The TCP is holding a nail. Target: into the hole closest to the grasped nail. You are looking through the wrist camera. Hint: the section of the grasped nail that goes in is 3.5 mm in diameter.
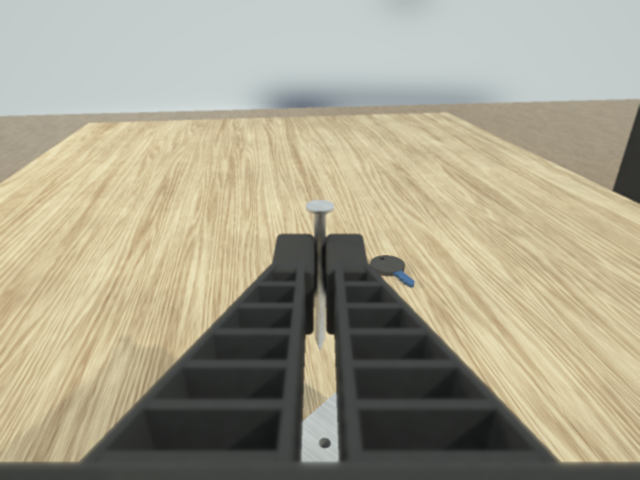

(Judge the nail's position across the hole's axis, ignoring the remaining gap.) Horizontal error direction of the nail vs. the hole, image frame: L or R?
L
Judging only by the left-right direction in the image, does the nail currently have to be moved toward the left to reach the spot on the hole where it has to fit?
No
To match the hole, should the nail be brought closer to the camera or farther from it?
Closer
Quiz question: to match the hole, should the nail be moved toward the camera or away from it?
Toward it
